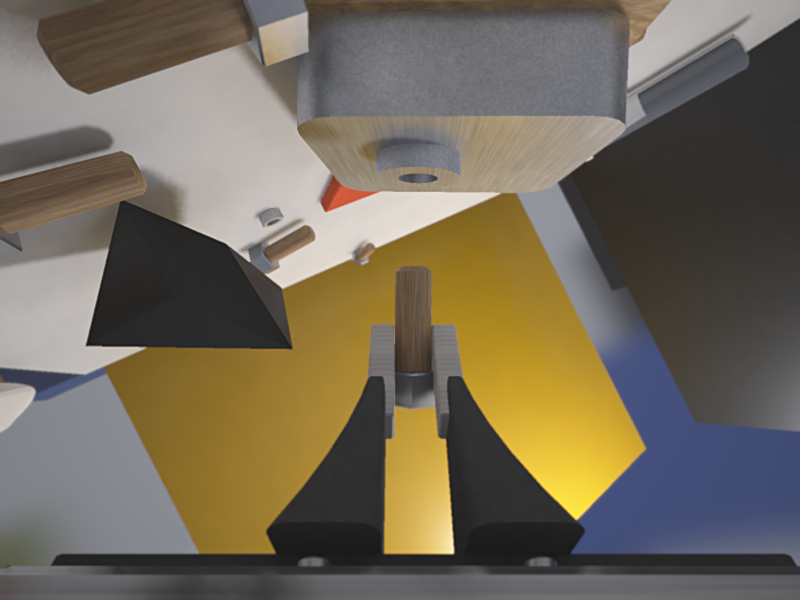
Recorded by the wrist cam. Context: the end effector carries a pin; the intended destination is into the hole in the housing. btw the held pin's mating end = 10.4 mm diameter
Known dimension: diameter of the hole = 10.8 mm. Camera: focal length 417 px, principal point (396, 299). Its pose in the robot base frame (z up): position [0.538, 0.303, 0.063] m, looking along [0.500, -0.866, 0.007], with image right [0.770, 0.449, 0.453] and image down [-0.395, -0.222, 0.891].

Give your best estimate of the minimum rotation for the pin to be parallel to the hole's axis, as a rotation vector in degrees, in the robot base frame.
[3, 1, 1]
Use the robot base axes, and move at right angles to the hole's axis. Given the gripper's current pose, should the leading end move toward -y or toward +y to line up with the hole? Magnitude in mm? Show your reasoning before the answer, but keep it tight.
Move to the right ≈ 0.6 mm, along [0.74, 0.48, 0.47]
Move away from the viewer ≈ -5.0 mm, along [0.55, -0.84, -0.01]
y: 0.6 × 0.48 + -5.0 × -0.84 = 4.5 mm
Final answer: +y, 4.5 mm
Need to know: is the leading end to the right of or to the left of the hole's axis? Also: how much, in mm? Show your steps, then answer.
Leading end at (413, 267), hole at (418, 178)
Gap along the axis ≈ 23.6 mm
Pushed straight in, it lands at (415, 182)
Its miss has a component of 2.1 px to the left
Scale that way ≈ 3.64 px/mm
Offset = 2.1 / 3.64 = 0.6 mm
Final answer: left, 0.6 mm
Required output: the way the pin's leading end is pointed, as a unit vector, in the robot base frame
[0.41, 0.21, -0.89]
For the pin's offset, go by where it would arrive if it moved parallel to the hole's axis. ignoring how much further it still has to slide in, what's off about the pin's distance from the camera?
it's too far
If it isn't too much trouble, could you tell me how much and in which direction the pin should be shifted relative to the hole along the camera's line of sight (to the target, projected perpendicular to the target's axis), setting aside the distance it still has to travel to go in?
5.0 mm toward the camera
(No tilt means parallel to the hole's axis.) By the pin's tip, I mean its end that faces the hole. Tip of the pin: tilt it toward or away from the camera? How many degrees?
Toward, 3°
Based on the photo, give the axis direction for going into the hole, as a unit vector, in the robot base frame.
[0.39, 0.27, -0.88]
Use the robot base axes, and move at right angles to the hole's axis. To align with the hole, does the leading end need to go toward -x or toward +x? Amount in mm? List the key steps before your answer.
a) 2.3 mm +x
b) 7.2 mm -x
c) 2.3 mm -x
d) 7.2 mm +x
Move to the right ≈ 0.6 mm, along [0.74, 0.48, 0.47]
Move away from the viewer ≈ -5.0 mm, along [0.55, -0.84, -0.01]
x: 0.6 × 0.74 + -5.0 × 0.55 = -2.3 mm
Final answer: c
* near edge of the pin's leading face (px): (413, 265)
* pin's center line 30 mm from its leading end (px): (412, 373)
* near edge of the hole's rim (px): (418, 173)
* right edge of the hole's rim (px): (438, 178)
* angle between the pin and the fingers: 50°
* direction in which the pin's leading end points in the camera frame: [0.01, -1.00, 0.01]
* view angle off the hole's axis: 76°
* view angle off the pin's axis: 85°
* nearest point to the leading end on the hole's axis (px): (415, 266)
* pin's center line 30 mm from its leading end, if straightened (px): (411, 371)
